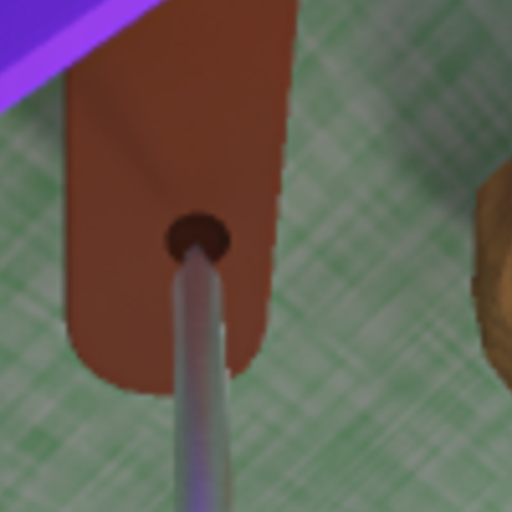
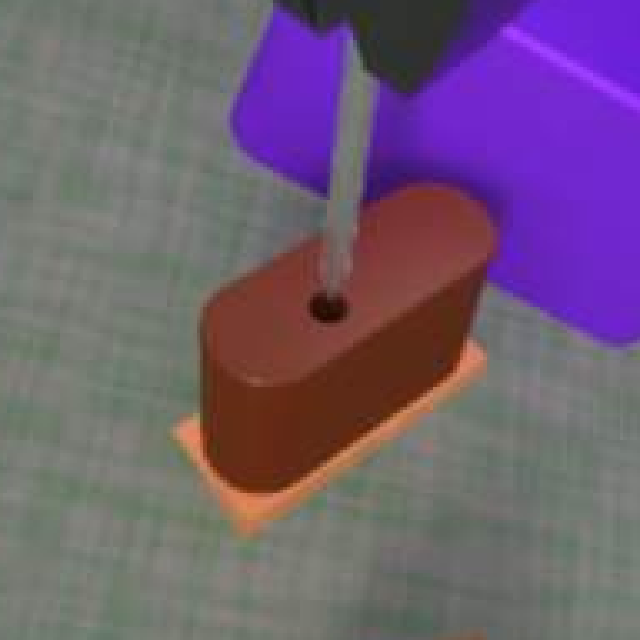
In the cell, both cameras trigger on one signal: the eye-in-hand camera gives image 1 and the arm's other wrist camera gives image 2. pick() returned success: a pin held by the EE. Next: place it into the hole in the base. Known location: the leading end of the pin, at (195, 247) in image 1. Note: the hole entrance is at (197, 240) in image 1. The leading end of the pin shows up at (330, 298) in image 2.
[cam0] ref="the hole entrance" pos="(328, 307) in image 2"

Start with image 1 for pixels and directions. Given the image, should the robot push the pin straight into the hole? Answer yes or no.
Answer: Yes. It's lined up and straight, so guide it straight in.
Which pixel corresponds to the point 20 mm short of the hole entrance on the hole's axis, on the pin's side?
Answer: (201, 343)
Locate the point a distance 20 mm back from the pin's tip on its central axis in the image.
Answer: (199, 352)
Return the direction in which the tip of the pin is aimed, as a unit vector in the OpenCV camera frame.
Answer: [-0.03, -0.57, 0.82]
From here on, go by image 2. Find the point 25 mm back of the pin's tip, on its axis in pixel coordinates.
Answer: (343, 204)
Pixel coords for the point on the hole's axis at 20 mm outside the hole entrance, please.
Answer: (338, 235)
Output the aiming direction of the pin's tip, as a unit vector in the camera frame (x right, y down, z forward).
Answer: [-0.12, 0.61, 0.78]
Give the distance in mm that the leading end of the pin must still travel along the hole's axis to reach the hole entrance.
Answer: 2.1 mm
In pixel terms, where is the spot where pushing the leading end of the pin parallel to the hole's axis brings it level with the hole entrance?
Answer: (329, 305)
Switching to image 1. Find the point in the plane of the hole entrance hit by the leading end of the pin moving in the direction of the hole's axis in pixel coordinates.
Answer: (195, 237)
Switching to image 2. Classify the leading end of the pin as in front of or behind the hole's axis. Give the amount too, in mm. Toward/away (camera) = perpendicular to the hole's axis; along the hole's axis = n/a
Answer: 0.5 mm behind
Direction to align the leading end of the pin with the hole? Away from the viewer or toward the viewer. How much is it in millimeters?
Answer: 0.5 mm toward
